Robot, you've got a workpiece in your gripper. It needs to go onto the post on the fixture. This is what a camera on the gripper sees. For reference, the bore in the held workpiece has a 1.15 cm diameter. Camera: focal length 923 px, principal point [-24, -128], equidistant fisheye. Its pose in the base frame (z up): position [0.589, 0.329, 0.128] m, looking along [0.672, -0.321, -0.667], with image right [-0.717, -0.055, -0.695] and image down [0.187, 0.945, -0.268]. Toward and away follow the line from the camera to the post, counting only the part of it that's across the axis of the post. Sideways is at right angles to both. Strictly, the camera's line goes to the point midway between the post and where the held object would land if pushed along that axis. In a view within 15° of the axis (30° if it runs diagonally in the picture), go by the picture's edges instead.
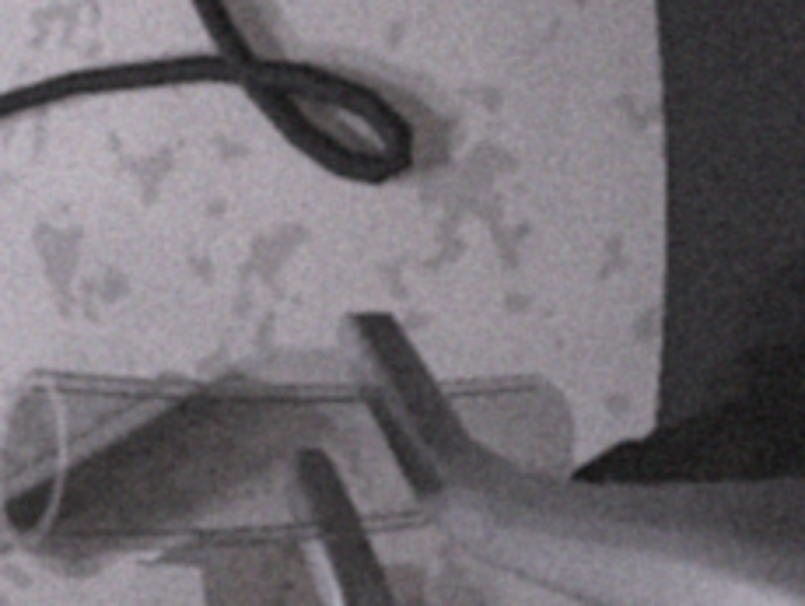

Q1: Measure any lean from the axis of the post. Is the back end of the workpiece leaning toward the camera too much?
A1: Yes

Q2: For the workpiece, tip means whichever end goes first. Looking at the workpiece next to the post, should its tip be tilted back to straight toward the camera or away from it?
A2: Its tip should be tilted back toward the camera.

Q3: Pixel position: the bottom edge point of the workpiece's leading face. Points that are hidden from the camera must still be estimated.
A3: [531, 506]

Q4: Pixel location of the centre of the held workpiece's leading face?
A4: [522, 441]

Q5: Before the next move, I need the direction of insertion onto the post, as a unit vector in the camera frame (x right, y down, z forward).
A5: [0.99, 0.10, 0.12]

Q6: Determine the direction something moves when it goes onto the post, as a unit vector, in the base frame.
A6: [-0.61, 0.00, -0.79]

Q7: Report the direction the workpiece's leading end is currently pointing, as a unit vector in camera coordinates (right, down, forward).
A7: [0.95, 0.26, 0.20]

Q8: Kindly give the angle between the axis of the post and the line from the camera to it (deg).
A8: 47°

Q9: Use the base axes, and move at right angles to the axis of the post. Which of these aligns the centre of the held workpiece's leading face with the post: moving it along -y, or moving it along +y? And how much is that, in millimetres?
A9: +y, 5.7 mm

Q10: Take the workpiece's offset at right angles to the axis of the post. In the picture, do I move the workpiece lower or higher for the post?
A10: Move it lower in the picture.

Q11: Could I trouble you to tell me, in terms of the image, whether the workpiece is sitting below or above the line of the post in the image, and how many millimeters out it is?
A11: Above, 8.6 mm

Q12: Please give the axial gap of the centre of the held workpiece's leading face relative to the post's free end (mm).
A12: 3.0 mm

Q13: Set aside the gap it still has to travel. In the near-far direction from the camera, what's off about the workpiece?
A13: It's too far from the camera.

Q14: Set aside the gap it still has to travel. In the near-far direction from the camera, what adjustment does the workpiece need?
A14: Move it nearer the camera.

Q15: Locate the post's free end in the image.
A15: [591, 503]

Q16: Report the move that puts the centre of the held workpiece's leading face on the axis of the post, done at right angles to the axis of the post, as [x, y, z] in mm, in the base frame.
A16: [-6.5, 5.7, 5.0]

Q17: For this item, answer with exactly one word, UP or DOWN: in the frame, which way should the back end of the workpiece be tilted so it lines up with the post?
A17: DOWN

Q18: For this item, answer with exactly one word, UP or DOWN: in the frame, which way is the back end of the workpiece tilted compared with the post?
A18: UP

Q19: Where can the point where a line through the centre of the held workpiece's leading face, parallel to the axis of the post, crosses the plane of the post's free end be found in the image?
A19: [544, 435]

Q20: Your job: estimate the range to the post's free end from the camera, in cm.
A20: 10.2 cm
